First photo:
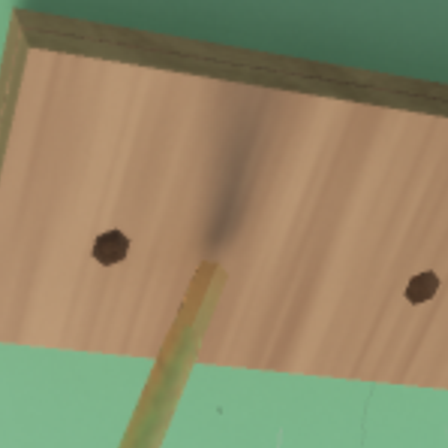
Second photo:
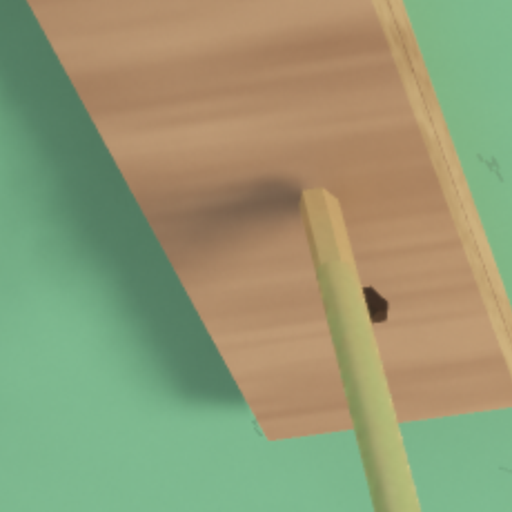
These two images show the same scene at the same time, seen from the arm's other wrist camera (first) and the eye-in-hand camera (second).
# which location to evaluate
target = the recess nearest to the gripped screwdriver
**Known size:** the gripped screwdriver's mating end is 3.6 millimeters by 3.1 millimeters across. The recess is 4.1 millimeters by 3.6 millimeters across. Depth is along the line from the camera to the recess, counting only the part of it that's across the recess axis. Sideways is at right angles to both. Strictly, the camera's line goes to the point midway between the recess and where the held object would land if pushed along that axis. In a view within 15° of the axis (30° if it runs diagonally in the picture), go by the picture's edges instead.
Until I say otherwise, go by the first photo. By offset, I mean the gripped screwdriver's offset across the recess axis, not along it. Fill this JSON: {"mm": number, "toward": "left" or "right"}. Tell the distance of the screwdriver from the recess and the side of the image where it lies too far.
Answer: {"mm": 7.9, "toward": "right"}
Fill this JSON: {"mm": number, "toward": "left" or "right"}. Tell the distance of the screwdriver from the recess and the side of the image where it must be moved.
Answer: {"mm": 7.9, "toward": "left"}
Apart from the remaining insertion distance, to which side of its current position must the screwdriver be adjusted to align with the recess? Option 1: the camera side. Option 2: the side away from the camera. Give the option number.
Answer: 1
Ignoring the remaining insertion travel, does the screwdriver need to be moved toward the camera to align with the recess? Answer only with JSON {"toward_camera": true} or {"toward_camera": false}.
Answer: {"toward_camera": true}
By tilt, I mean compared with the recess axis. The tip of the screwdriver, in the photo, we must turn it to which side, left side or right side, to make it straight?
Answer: left
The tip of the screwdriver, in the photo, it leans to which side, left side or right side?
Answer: right
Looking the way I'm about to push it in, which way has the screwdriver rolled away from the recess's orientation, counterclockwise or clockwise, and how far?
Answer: Clockwise, 7°.
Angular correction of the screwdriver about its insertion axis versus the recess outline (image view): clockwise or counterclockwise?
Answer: counterclockwise
